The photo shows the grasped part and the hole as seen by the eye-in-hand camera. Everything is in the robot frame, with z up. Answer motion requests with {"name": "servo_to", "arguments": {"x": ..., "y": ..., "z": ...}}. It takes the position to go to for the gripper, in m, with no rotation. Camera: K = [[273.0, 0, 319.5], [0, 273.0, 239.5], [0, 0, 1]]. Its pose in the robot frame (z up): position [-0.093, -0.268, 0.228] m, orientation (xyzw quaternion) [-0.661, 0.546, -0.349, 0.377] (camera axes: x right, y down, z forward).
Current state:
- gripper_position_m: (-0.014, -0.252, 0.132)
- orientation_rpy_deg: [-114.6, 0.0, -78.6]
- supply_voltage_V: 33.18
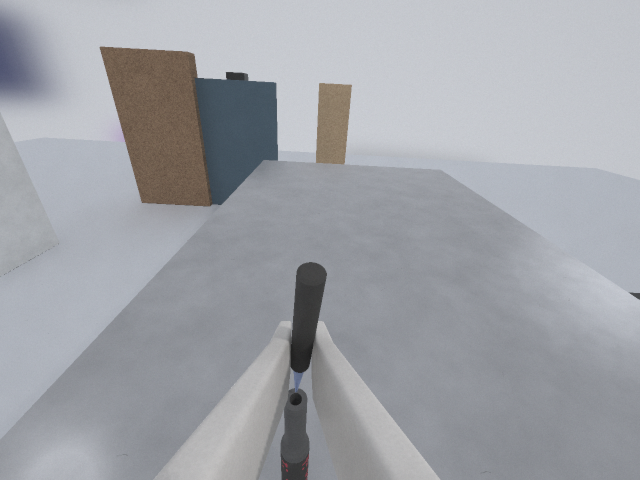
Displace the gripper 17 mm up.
{"name": "servo_to", "arguments": {"x": -0.014, "y": -0.252, "z": 0.149}}

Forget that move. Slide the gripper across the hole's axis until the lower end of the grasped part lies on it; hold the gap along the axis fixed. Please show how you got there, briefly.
Now at (-0.014, -0.252, 0.132)
Move by (-0.002, 0.000, 0.000)
x: -0.014 - 0.002 = -0.016
y: -0.252 + 0.000 = -0.252
z: 0.132 + 0.000 = 0.132
So: {"name": "servo_to", "arguments": {"x": -0.016, "y": -0.252, "z": 0.132}}
